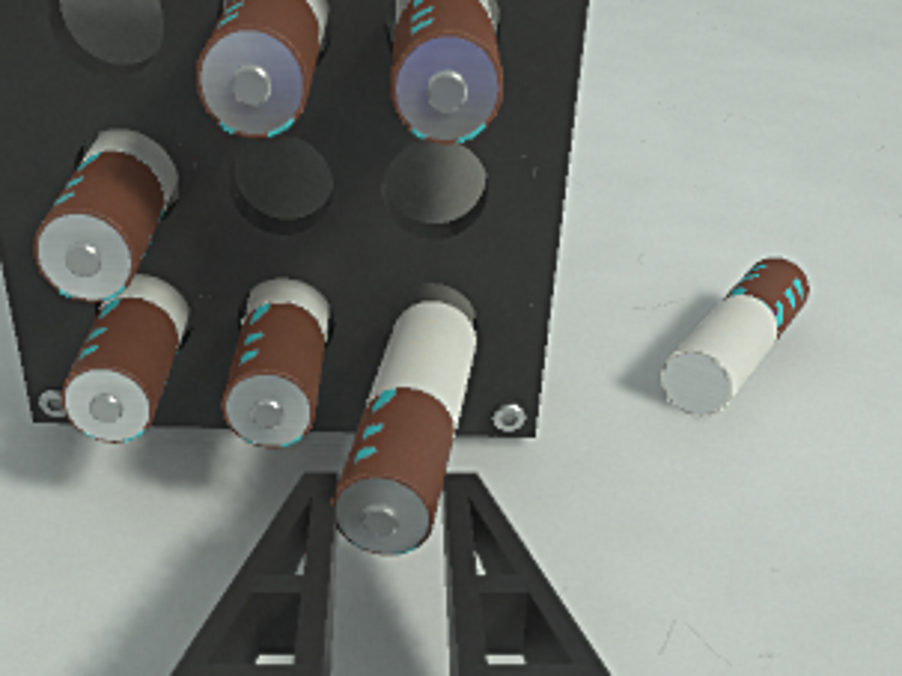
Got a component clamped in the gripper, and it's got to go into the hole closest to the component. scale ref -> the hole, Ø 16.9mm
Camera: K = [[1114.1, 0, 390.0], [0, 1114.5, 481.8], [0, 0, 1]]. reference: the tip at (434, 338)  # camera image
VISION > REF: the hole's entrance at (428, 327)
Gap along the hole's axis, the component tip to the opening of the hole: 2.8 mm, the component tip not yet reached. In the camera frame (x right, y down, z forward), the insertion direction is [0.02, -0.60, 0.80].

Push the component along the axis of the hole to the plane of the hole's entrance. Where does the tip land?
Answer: (434, 330)
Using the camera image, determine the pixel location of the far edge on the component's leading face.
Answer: (435, 373)
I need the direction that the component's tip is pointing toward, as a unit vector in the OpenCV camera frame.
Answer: [0.18, -0.59, 0.79]
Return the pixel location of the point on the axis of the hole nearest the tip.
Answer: (428, 335)
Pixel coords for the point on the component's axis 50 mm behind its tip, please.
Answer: (381, 517)
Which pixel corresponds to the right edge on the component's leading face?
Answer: (476, 340)
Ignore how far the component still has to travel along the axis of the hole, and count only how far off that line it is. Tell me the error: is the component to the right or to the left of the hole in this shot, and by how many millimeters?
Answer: To the right, 1.0 millimeters
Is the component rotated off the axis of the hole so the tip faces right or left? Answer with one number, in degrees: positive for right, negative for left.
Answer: 9
